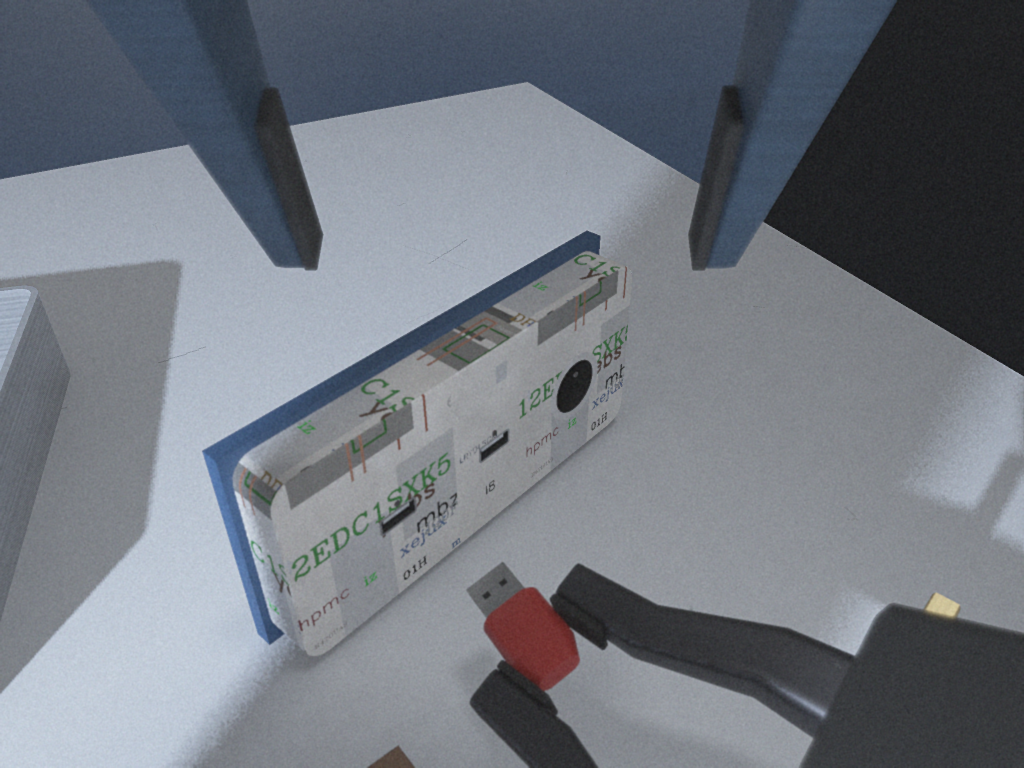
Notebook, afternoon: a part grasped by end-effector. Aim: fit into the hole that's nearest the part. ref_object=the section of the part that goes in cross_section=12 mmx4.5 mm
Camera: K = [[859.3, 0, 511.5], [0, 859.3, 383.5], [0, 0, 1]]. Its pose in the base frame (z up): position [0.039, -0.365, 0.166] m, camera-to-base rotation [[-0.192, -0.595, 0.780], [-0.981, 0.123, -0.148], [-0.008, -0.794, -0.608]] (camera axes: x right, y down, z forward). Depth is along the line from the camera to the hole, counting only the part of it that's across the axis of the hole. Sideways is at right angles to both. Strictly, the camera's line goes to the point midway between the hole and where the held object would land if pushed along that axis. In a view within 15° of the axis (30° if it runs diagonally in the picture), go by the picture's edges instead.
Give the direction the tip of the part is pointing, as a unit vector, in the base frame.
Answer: [0.94, 0.33, -0.08]
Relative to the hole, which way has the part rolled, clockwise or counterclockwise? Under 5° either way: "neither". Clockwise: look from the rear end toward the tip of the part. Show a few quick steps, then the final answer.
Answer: Across its tip, its midline runs from (468, 594) to (505, 565)
Matched to the hole, that would run from (466, 589) to (507, 570)
So it's rolled about 19° counterclockwise
Answer: counterclockwise
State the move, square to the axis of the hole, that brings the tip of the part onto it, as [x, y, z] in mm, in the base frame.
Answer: [0.0, 0.0, 0.0]
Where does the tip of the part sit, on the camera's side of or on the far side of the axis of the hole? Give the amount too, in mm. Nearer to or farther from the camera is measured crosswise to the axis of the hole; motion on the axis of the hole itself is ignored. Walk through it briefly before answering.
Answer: Tip at (487, 579), hole at (398, 516)
Gap along the axis ≈ 34.0 mm
Pushed straight in, it lands at (398, 516)
Its miss has a component of 0.1 px away from the camera
Scale that way ≈ 1.99 px/mm
Offset = 0.1 / 1.99 = 0.1 mm
Answer: 0.1 mm to the far side
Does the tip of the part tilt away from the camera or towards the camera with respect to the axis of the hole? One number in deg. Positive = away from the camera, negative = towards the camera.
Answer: 13
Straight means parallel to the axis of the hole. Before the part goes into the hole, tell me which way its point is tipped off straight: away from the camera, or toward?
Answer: Away
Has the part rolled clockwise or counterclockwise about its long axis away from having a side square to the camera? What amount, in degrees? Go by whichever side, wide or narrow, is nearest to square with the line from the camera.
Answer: 3° clockwise
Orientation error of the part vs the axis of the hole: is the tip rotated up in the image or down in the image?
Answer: up
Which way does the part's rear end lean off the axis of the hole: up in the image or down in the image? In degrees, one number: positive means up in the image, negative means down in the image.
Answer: -13
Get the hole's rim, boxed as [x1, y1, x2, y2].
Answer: [381, 498, 415, 534]
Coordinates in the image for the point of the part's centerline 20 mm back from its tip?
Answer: (527, 630)
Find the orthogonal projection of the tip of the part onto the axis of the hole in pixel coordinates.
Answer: (487, 579)
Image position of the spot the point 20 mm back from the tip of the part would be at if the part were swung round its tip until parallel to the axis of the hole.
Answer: (546, 621)
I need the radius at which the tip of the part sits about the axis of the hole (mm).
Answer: 0.0
